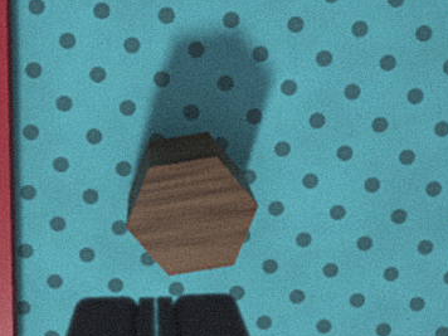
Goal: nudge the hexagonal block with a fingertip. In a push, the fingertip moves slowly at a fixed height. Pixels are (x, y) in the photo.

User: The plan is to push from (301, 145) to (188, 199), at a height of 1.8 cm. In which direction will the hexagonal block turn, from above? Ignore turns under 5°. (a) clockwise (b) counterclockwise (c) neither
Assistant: c
